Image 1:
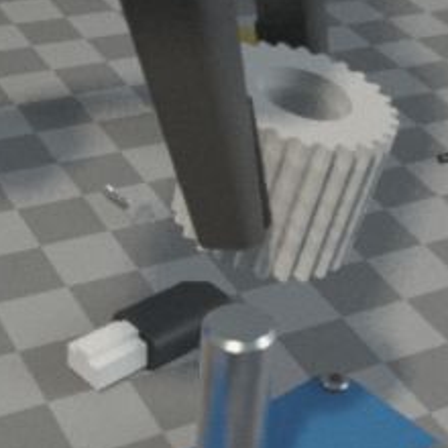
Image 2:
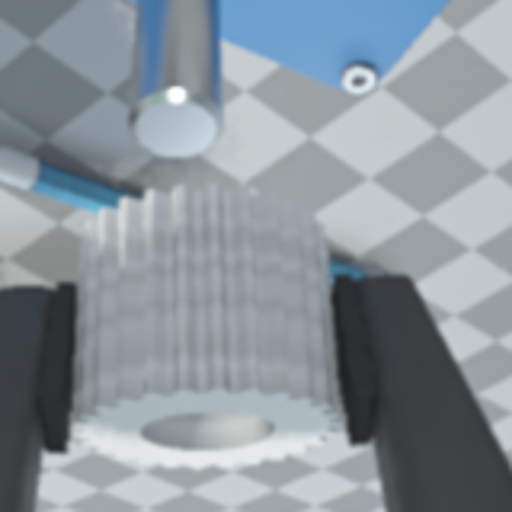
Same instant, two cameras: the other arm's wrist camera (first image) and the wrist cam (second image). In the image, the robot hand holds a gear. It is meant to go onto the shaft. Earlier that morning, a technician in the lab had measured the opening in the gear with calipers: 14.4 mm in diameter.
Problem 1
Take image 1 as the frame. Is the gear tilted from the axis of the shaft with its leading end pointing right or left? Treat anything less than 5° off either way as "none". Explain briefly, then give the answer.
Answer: Leading end at (261, 221)
20 mm back along its center line: (298, 113)
If it were straight, that would be at (271, 107)
The difference has a component of 26.9 px right
At about 6.86 px/mm, that's 26.9 / 6.86 = 3.9 mm
Its tail end leans asin(3.9 / 20) = 11° that way, so its leading end points left
Answer: left
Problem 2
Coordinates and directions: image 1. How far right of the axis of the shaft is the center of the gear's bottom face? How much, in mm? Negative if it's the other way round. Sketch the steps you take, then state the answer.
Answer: Leading end at (261, 221), shaft at (239, 322)
Gap along the axis ≈ 18.0 mm
Pushed straight on, it lands at (254, 312)
Its miss has a component of 13.4 px right
Scale that way ≈ 6.1 px/mm
Offset = 13.4 / 6.1 = 2.2 mm
Answer: 2.2
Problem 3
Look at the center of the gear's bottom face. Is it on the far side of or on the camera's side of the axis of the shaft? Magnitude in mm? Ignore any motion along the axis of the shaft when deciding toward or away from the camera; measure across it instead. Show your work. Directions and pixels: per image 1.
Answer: Image 1: leading end at (261, 221), shaft at (239, 322)
Image 2: leading end at (203, 244), shaft at (175, 129)
Let g be the gap along the axis, d the offset away from image 1's camera, and s the offset to the right in image 1
s ≈ 2.2 mm
In image 1 it looks 15.9 mm out along the axis: 0.79 g + 0.62 d = 15.9
In image 2 it looks 3.5 mm across the axis (right is positive): 0.96 d + 0.28 s = 3.5
Solving: g = 17.8 mm, d = 3.0 mm
Answer: far side, 3.0 mm
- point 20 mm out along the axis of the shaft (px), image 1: (247, 220)
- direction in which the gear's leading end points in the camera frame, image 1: [-0.28, 0.75, 0.59]
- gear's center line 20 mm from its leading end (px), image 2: (206, 403)
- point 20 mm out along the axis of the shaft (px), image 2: (173, 251)
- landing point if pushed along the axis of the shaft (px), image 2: (202, 137)
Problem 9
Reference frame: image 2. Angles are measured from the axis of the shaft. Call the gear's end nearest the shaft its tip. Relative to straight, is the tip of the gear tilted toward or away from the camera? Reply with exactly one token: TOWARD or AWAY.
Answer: TOWARD
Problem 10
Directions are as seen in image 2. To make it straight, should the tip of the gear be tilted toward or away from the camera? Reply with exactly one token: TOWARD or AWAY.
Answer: AWAY
